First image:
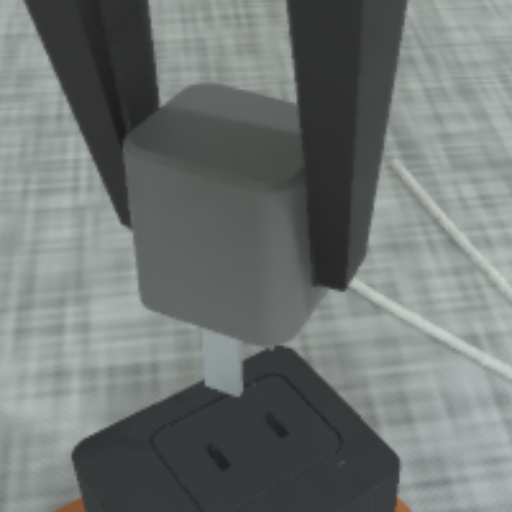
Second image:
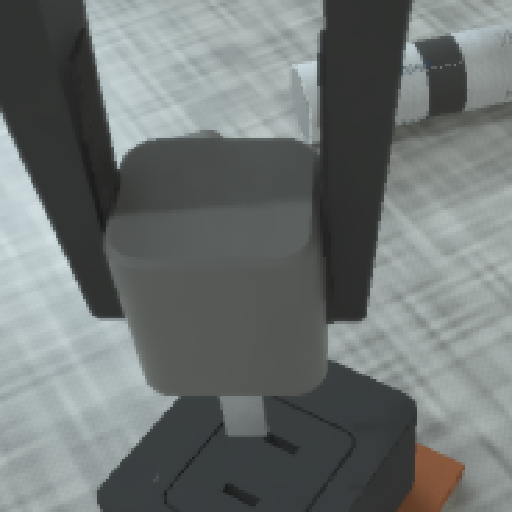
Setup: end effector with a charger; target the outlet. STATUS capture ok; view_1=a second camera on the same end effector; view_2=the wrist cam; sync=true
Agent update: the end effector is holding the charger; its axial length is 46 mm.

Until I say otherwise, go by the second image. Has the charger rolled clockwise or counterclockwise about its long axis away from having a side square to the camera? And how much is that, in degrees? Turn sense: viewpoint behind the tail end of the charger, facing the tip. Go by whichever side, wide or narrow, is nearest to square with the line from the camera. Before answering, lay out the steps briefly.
Across its tip, its midline runs from [231, 399] to [270, 399]
Square to the camera, that would run from [231, 403] to [270, 396]
So it's rolled about 12° clockwise
So: 12° clockwise

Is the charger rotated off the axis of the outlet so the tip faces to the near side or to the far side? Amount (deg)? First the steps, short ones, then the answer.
If it were straight, the charger would be seen about 38° from end-on
It's seen about 35° from end-on
Its tail end leans 38 - 35 = 3° to the near side, so its tip points to the far side
So: 3° to the far side

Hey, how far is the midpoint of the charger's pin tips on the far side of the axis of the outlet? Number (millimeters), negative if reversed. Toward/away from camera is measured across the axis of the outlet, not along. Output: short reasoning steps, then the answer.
The second image: tip at [251, 399], outlet at [261, 468]
The first image: tip at [241, 366], outlet at [246, 440]
Let g be the gap along the axis, d the offset away from the second image's camera, and s the offset to the right in the second image
s ≈ 0.1 mm
In the second image it looks 11.3 mm out along the axis: 0.56 g + 0.83 d = 11.3
In the first image it looks 12.6 mm out along the axis: 0.63 g - 0.73 d + 0.25 s = 12.6
Solving: g = 20.1 mm, d = 0.1 mm
So: +0.1

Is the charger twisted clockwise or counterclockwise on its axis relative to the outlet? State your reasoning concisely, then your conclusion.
Across its tip, its midline runs from [231, 399] to [270, 399]
Matched to the outlet, that would run from [235, 391] to [267, 407]
So it's rolled about 30° counterclockwise
So: counterclockwise

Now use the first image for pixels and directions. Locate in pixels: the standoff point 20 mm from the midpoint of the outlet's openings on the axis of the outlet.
[242, 365]

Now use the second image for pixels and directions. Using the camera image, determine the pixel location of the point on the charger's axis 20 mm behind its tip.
[237, 322]

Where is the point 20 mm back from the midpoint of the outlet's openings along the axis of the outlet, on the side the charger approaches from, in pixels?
[250, 400]

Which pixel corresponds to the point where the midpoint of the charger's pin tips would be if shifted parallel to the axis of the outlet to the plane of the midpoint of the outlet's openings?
[261, 468]

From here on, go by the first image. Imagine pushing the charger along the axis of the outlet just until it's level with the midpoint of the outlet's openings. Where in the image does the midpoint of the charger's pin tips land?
[246, 440]
